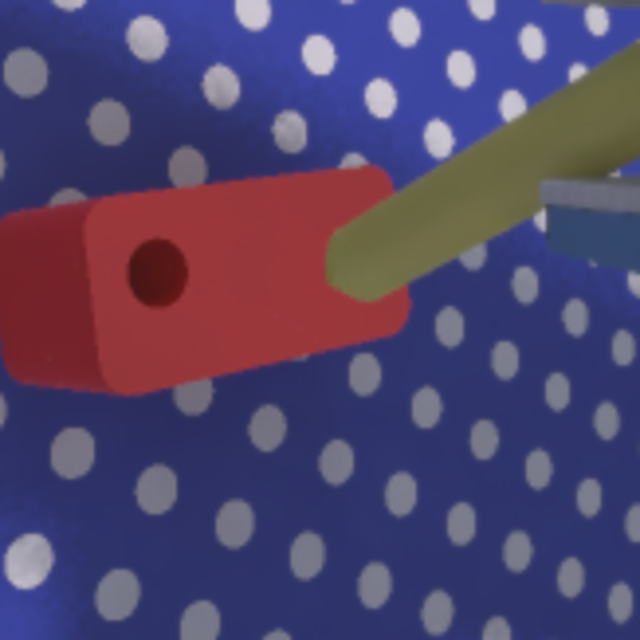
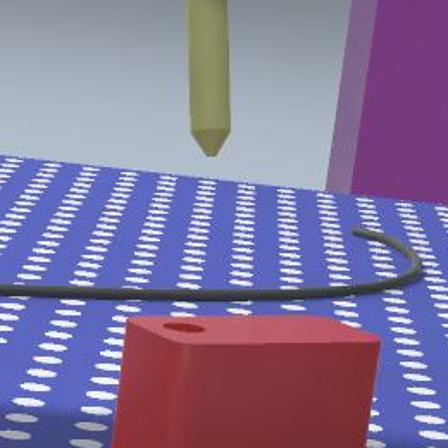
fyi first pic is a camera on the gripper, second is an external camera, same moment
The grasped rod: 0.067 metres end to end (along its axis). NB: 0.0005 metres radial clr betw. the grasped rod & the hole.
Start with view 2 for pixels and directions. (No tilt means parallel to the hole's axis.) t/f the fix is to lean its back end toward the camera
true

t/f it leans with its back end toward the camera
false

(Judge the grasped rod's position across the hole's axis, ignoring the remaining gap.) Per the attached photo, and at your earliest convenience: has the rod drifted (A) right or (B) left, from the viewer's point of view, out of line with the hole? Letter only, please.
A

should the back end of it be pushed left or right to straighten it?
right

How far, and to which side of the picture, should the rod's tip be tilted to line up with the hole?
9° to the left

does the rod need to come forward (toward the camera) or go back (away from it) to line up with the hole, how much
back, 1 mm
